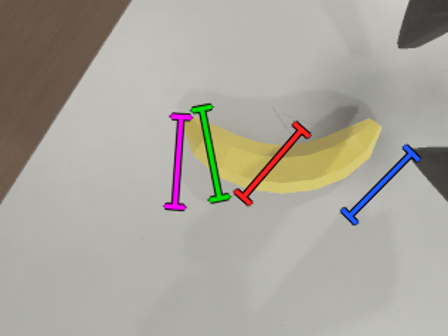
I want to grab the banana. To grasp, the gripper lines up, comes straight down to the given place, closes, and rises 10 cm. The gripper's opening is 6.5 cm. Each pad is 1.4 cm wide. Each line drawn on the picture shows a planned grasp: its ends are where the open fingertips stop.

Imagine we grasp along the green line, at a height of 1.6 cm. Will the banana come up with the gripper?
No.
